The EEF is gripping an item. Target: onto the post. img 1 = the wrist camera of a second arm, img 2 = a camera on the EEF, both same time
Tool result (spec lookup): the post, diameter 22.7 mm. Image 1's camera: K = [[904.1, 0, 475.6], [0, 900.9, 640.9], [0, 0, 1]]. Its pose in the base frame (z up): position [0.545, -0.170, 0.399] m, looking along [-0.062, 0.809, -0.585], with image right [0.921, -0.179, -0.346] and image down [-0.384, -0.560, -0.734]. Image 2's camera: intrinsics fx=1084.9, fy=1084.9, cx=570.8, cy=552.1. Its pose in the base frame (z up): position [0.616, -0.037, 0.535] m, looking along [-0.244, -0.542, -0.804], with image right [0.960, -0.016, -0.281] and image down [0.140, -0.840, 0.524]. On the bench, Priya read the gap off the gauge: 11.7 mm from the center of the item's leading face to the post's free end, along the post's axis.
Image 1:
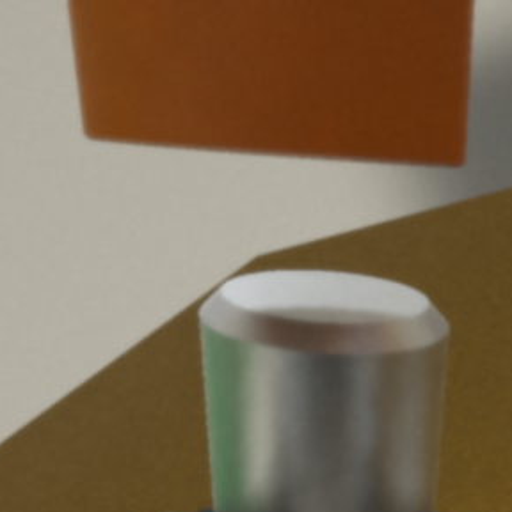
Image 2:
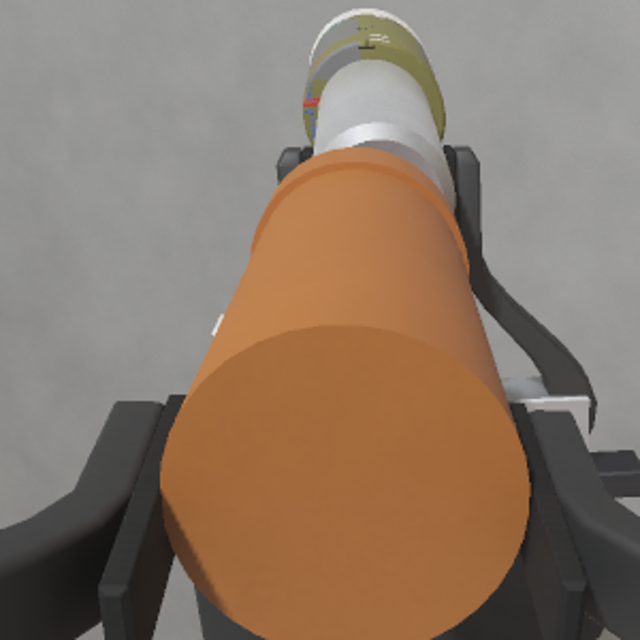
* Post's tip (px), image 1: (327, 294)
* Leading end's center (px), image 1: (282, 152)
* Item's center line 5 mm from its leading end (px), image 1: (279, 79)
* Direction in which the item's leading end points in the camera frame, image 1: [-0.07, 0.88, 0.48]
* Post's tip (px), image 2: (383, 202)
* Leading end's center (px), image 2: (362, 251)
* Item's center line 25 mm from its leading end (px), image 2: (360, 292)
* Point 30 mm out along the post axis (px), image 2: (389, 262)
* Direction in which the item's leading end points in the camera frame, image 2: [-0.16, -0.45, 0.88]
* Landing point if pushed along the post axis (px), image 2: (361, 229)
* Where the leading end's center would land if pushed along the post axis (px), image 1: (285, 303)
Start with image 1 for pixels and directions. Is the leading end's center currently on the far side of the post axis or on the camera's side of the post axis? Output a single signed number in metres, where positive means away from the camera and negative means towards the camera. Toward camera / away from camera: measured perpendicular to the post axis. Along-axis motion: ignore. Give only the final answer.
-0.0040
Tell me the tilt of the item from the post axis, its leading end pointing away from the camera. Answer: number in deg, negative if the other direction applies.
-5
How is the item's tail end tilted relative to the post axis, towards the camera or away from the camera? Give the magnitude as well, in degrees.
5 degrees away
